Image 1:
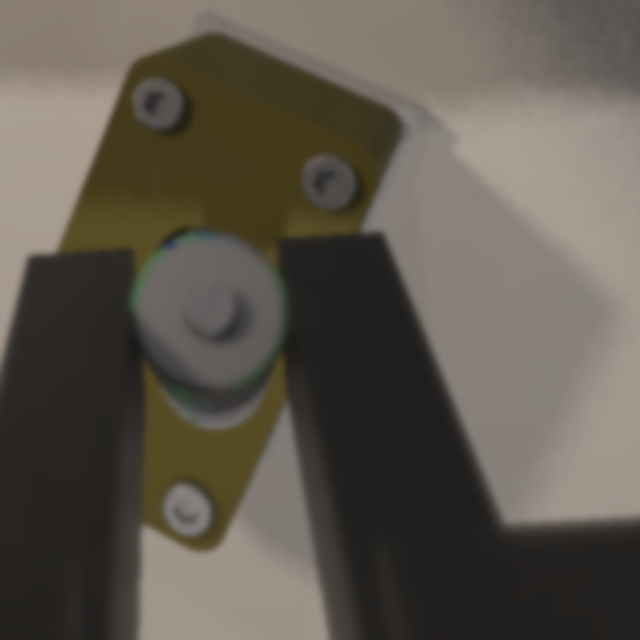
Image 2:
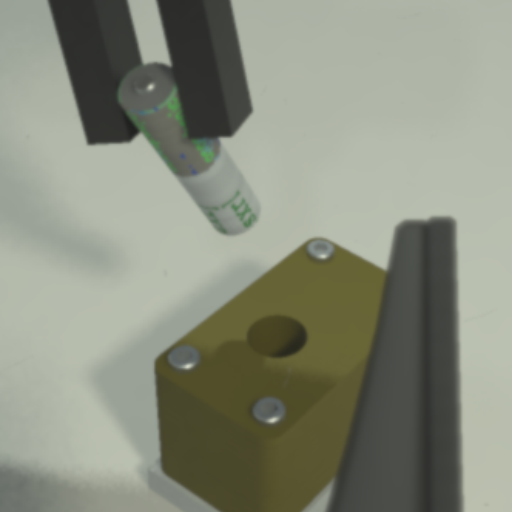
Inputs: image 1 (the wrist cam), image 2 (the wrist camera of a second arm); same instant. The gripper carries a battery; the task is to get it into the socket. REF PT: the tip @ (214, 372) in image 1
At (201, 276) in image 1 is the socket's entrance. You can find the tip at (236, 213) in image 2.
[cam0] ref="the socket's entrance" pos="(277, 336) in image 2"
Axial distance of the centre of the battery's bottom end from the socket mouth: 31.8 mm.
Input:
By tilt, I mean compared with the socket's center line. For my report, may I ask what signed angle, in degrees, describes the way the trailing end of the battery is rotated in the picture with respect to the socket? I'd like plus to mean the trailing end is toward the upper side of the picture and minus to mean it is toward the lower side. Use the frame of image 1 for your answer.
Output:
+25°
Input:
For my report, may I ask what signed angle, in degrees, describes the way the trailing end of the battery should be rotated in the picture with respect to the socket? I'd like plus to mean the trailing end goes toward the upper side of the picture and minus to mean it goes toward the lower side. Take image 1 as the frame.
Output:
-25°
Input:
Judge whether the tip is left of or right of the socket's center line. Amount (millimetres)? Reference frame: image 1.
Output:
9.1 mm right
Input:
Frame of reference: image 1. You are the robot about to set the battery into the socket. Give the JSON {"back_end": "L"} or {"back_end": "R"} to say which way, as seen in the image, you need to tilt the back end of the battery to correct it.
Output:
{"back_end": "L"}
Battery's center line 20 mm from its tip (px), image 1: (212, 350)
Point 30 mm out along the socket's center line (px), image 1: (130, 358)
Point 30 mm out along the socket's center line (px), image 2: (280, 229)
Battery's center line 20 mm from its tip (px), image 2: (200, 161)
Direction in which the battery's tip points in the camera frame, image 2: [0.17, 0.47, 0.86]
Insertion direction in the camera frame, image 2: [-0.12, 0.78, 0.62]
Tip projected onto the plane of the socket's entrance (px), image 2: (236, 327)
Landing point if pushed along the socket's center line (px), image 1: (273, 281)
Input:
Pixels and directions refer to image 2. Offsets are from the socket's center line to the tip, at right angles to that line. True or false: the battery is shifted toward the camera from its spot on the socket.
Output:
False
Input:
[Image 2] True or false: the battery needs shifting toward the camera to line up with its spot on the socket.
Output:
True
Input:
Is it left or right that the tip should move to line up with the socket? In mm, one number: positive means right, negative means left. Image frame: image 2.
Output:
8.7
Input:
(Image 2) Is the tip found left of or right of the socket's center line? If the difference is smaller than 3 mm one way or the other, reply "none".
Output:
Left
